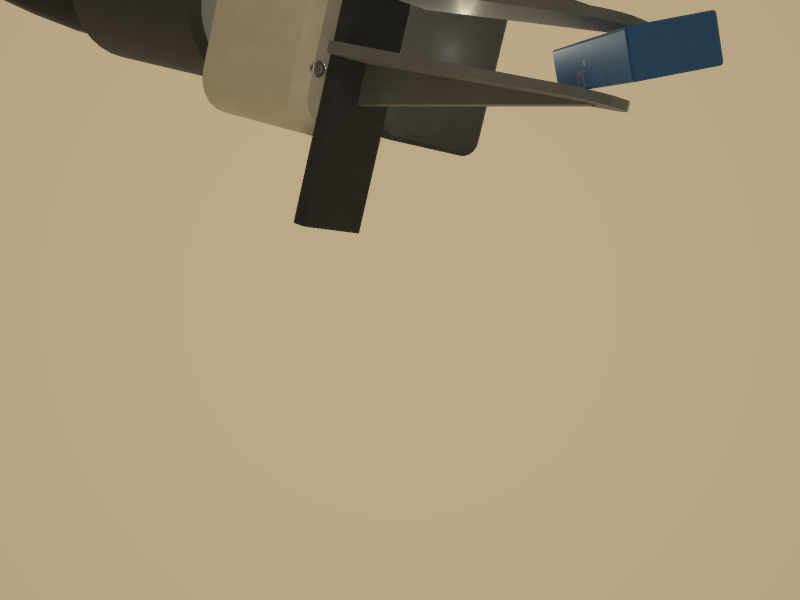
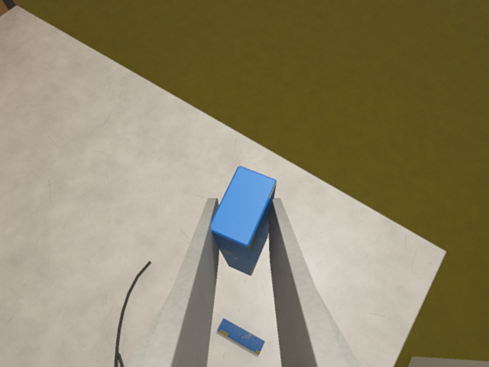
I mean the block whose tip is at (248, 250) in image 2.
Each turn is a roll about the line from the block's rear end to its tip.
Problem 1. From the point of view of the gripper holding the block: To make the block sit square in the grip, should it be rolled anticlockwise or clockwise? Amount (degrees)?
anticlockwise, 23.8°
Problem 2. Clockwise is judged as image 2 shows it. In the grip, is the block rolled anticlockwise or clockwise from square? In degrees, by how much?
clockwise, 23.8°
